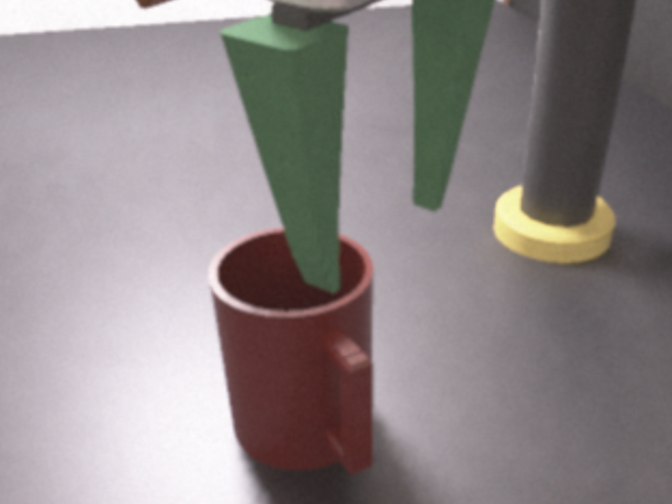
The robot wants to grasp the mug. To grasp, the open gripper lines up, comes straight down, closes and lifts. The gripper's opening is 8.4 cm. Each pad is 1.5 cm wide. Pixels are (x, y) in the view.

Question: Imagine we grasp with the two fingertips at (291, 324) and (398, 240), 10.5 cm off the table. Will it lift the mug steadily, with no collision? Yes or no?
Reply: No
